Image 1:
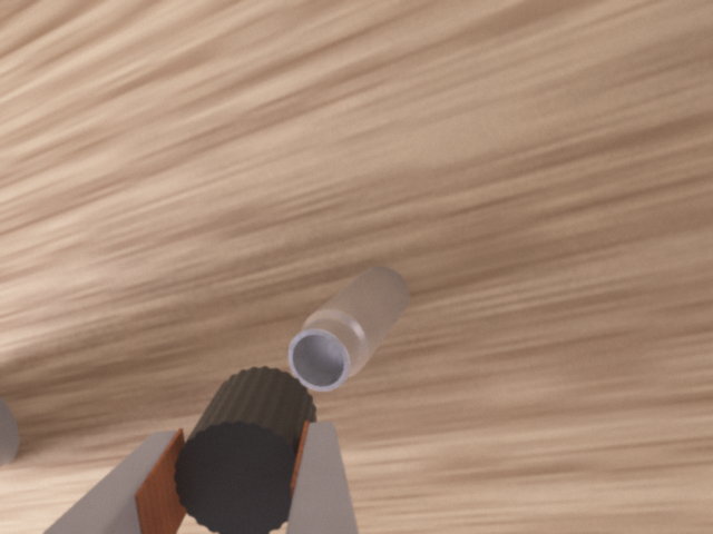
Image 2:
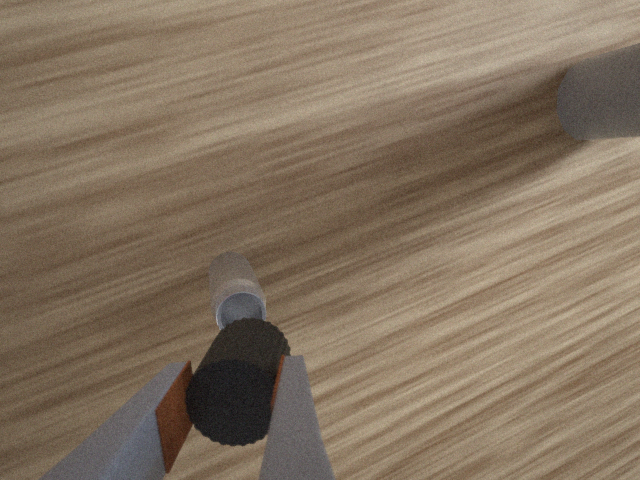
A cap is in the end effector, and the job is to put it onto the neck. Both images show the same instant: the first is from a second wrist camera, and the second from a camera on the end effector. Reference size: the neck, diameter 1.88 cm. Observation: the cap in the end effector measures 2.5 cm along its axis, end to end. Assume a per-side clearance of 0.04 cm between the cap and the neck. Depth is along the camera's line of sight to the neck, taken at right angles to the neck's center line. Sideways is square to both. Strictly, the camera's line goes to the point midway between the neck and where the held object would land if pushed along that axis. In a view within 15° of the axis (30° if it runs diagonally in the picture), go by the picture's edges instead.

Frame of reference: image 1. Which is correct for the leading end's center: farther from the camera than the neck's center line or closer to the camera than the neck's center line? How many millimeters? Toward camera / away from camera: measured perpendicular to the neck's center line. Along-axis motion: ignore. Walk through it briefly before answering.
Image 1: leading end at [264, 415], neck at [317, 361]
Image 2: leading end at [251, 354], neck at [241, 316]
Let g be the gap along the axis, d the offset away from image 1's camera, and s the offset to the right in image 1
s ≈ -0.2 mm
In image 1 it looks 16.8 mm out along the axis: 0.53 g + 0.85 d = 16.8
In image 2 it looks 11.7 mm out along the axis: 0.35 g - 0.57 d - 0.74 s = 11.7
Solving: g = 32.3 mm, d = -0.4 mm
=> closer, 0.4 mm
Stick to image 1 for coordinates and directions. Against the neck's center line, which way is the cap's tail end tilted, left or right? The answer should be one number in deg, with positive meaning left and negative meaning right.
-11
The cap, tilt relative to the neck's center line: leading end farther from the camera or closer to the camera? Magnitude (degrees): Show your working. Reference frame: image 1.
Leading end at [264, 415]
20 mm back along its center line: [244, 466]
If it were straight, that would be at [215, 467]
The difference has a component of 17.5 px closer to the camera
At about 4.09 px/mm, that's 17.5 / 4.09 = 4.3 mm
Its tail end leans asin(4.3 / 20) = 12° that way, so its leading end points farther from the camera
=> farther, 12 degrees
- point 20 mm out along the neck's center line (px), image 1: [287, 392]
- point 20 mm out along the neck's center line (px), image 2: [247, 337]
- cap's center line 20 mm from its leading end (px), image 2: [237, 392]
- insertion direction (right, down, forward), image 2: [-0.28, -0.17, 0.95]
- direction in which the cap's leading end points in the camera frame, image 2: [0.02, -0.21, 0.98]
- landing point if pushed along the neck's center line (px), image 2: [241, 316]
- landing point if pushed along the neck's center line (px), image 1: [317, 359]
